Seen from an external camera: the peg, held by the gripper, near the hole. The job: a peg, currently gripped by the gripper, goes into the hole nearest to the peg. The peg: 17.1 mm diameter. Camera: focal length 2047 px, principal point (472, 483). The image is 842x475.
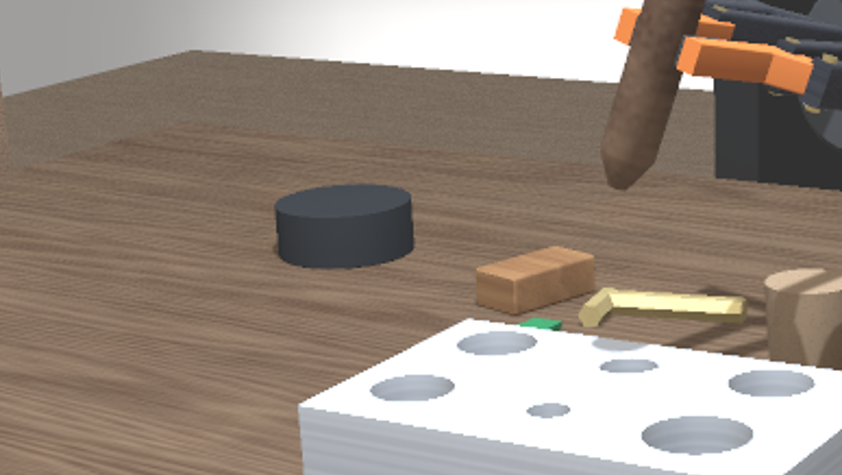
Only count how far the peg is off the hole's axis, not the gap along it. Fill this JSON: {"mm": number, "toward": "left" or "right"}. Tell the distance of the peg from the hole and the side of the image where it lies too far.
{"mm": 2.1, "toward": "left"}

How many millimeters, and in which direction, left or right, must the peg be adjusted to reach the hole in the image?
2.1 mm, right

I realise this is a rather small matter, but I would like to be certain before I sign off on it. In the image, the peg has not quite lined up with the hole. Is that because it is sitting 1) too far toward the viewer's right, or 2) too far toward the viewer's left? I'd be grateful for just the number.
2

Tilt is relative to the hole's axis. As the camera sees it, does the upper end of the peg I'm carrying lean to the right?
Yes
